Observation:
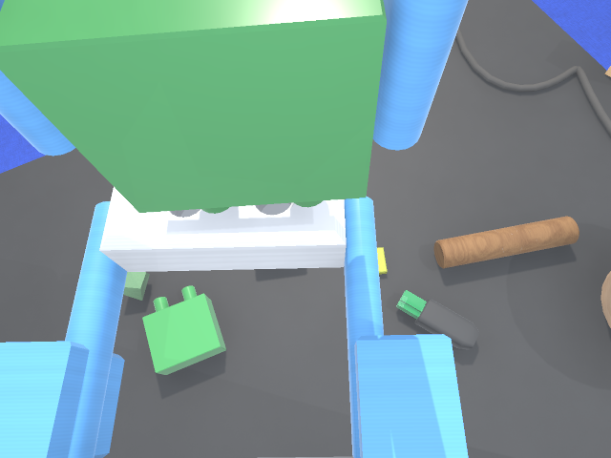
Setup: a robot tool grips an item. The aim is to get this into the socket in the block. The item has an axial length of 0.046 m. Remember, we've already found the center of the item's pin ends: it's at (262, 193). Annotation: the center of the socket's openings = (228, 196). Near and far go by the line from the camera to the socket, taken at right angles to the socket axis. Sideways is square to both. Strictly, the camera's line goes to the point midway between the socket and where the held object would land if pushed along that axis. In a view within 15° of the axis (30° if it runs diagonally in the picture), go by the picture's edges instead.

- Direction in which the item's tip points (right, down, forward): [0.06, 0.41, 0.91]
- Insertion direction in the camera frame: [0.03, 0.42, 0.91]
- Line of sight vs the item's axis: 31.4°
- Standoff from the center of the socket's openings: 2.5 mm
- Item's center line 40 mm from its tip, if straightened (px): (214, 25)
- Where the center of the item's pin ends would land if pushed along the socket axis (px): (264, 199)
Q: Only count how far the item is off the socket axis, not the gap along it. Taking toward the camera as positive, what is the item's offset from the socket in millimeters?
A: 3.6 mm
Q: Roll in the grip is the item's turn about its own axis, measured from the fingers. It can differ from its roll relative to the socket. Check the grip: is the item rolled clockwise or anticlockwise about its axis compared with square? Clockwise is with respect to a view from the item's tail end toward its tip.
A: Anticlockwise
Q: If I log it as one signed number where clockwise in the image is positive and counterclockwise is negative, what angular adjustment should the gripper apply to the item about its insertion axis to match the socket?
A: 1.8°
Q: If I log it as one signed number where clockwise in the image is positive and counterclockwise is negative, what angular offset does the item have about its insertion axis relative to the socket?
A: -1.8°
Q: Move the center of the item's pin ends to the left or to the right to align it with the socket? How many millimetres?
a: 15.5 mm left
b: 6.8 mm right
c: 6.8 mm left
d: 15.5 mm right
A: c
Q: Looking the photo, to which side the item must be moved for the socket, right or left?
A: Left
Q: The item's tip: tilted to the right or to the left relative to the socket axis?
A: Right
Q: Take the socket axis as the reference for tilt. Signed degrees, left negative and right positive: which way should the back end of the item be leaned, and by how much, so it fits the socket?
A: +1.6°
